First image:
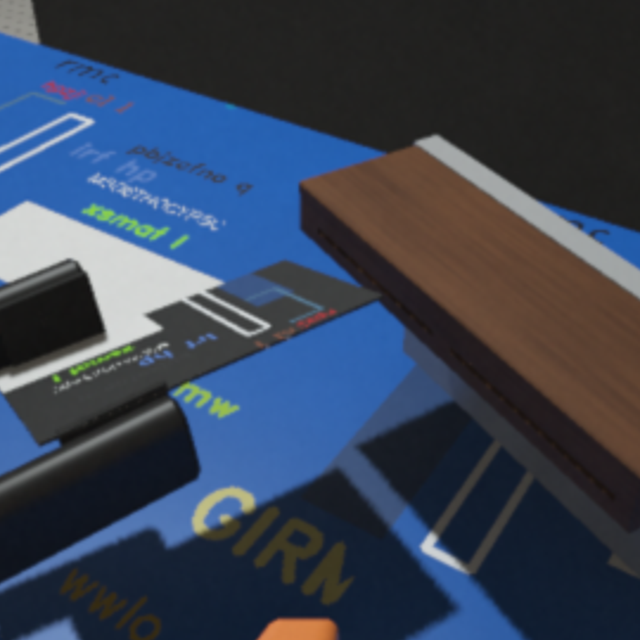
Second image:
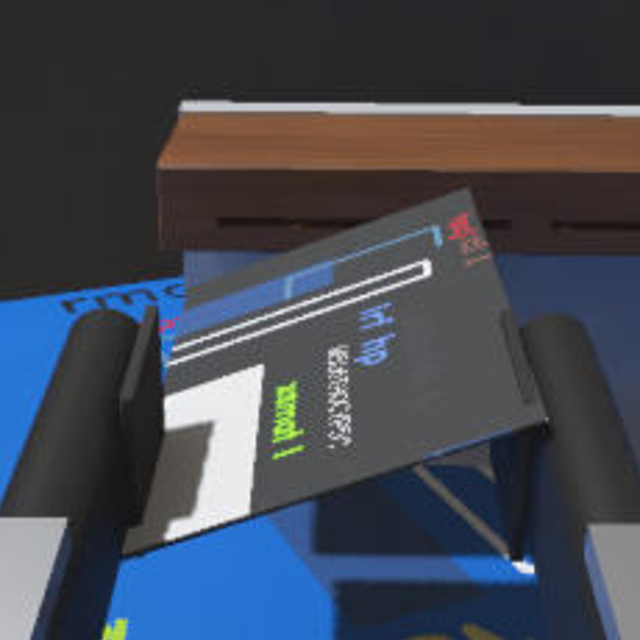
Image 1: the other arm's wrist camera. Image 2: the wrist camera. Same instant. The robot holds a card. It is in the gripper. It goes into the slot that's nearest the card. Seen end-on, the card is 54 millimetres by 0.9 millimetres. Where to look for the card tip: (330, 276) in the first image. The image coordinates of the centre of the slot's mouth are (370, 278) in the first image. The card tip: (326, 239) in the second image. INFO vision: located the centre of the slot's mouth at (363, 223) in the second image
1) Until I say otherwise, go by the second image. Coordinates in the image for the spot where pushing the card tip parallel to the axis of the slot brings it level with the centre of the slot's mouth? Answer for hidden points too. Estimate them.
(327, 225)
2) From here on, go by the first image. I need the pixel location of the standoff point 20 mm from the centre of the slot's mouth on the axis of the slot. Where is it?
(306, 302)
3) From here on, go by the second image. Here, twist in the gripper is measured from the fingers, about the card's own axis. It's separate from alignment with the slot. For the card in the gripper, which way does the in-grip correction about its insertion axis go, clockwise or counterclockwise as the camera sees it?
clockwise
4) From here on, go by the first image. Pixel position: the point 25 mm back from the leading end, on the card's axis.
(248, 310)
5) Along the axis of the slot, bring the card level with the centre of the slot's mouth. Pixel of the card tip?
(357, 267)
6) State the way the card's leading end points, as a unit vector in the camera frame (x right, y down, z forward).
[0.82, -0.34, 0.46]
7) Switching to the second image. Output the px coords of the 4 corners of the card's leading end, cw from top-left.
(195, 284), (460, 189), (462, 194), (197, 288)
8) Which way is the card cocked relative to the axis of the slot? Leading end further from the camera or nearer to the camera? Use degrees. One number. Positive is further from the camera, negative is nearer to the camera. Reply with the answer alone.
-2
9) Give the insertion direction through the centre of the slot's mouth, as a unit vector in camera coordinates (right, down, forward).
[0.01, -0.36, 0.93]
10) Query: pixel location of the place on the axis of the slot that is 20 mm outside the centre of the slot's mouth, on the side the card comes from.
(365, 258)
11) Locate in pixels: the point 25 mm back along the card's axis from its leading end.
(327, 293)
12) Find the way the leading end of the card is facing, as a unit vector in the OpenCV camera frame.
[0.00, -0.39, 0.92]
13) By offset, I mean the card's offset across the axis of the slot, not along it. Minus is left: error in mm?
-6.8 mm
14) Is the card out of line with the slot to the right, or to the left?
left
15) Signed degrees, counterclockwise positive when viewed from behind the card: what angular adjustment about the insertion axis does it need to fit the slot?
-21
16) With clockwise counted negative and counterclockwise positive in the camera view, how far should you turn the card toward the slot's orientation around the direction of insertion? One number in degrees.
-21°
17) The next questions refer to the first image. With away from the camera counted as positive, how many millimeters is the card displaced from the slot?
5.5 mm
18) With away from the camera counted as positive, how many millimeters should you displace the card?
-5.5 mm
